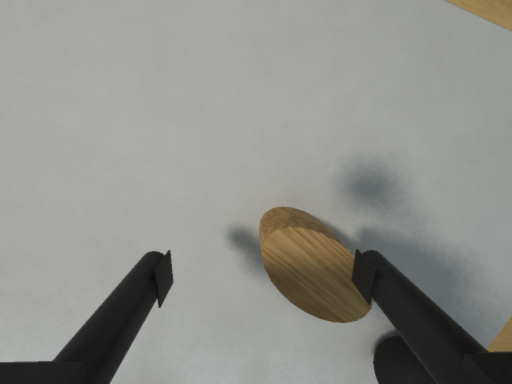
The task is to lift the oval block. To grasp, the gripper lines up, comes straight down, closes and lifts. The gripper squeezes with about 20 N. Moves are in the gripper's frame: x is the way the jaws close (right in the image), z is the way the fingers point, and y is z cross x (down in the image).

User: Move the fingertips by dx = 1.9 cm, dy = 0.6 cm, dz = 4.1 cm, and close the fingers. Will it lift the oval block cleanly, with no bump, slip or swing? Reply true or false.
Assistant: false
